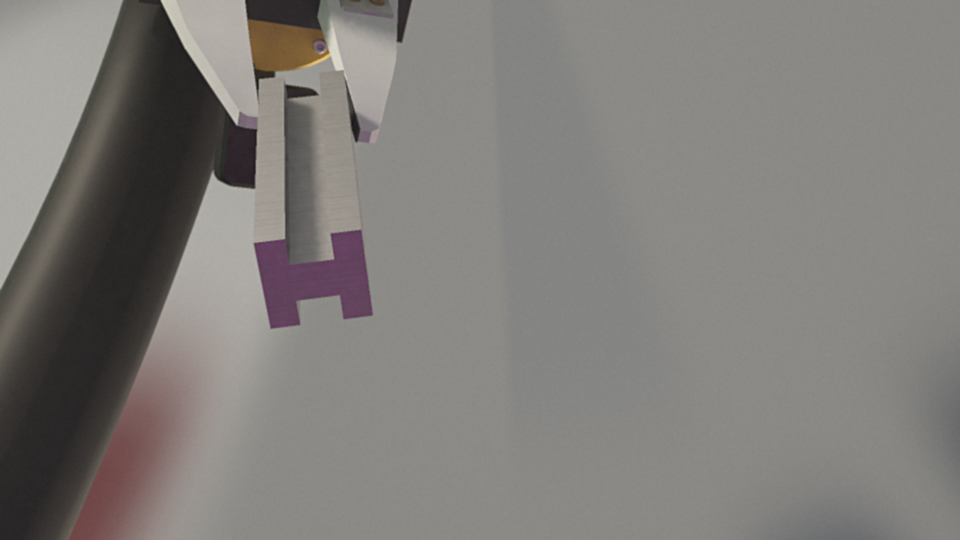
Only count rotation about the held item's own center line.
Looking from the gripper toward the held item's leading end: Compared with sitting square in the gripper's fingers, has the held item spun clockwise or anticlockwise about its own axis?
Clockwise
